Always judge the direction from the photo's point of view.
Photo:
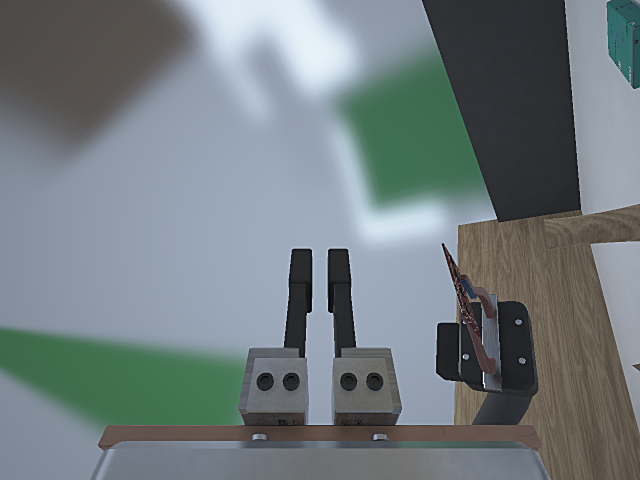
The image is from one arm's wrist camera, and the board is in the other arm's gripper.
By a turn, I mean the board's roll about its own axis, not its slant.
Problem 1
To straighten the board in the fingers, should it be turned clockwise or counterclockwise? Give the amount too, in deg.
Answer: clockwise, 15°
